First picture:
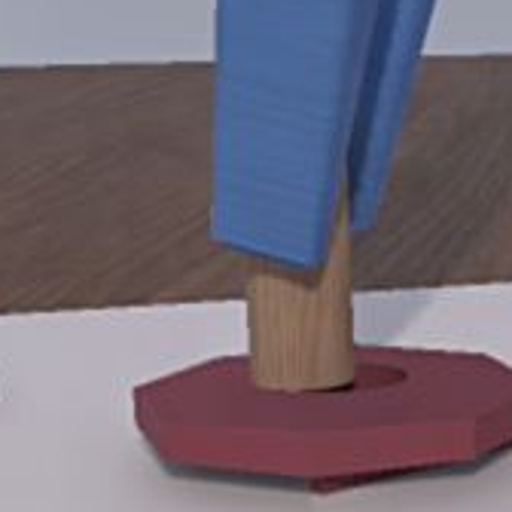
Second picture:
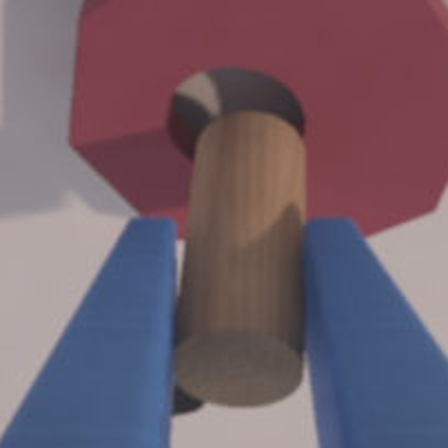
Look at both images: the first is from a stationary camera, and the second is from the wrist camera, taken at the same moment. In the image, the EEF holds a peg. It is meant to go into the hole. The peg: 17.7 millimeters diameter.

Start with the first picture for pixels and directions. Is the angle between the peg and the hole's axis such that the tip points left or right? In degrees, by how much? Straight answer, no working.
0°
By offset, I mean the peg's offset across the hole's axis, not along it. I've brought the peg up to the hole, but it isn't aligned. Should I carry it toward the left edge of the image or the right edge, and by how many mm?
The right edge, 6.5 mm
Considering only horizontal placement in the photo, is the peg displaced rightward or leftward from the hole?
It's displaced leftward.
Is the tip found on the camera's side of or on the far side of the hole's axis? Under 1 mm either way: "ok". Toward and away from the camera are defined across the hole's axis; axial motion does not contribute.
ok
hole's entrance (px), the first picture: (341, 377)
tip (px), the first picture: (303, 377)
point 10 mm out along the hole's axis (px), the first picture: (339, 318)
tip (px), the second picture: (250, 153)
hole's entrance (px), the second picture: (235, 123)
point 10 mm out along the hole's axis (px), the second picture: (230, 166)
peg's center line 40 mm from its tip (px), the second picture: (237, 356)
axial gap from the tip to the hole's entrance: 0.3 mm
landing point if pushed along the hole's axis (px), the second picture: (250, 152)
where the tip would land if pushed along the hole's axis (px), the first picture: (303, 379)
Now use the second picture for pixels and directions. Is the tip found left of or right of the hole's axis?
right
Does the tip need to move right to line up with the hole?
no
